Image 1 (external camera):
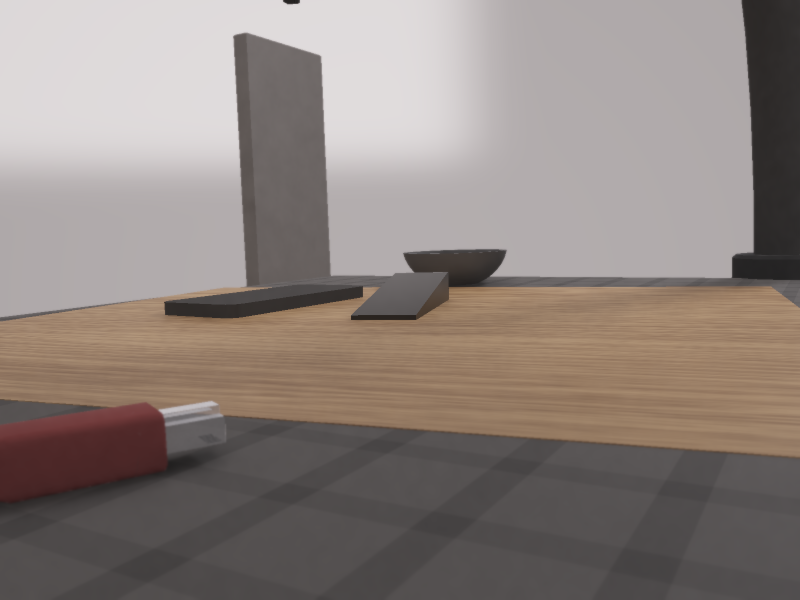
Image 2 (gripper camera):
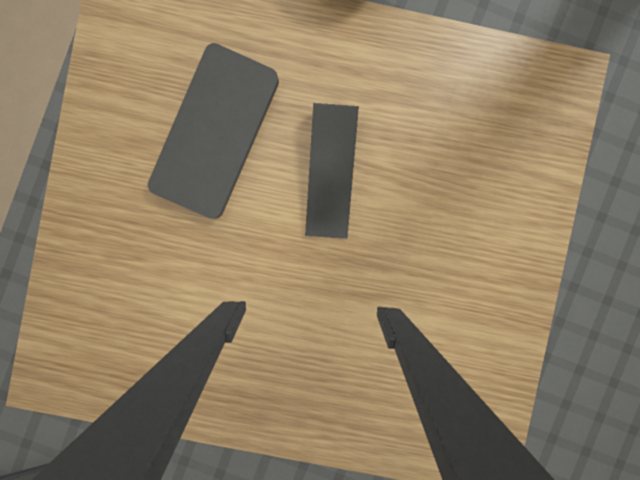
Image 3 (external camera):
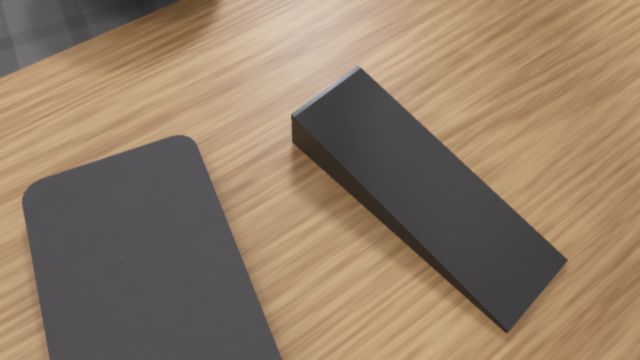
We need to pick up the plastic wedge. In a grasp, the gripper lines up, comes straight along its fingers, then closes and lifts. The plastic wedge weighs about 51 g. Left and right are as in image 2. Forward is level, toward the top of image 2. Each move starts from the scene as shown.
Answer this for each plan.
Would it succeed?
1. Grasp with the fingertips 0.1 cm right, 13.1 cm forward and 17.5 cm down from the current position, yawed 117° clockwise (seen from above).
No.
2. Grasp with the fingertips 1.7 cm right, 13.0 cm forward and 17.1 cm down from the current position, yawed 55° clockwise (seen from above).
No.
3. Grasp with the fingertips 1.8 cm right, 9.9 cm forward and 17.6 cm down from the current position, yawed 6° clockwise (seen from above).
Yes.
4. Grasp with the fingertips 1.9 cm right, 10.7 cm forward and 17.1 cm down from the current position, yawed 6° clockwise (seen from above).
Yes.
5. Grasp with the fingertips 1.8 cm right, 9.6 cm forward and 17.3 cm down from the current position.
Yes.
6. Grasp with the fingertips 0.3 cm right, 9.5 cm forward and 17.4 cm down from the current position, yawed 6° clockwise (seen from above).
No.
